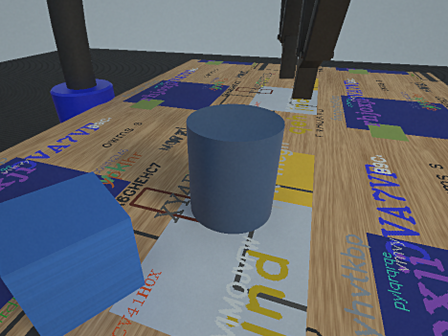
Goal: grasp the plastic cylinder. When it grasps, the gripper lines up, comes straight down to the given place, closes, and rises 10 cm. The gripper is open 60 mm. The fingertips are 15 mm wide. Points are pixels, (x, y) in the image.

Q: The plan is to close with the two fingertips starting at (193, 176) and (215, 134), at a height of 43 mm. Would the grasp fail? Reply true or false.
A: false
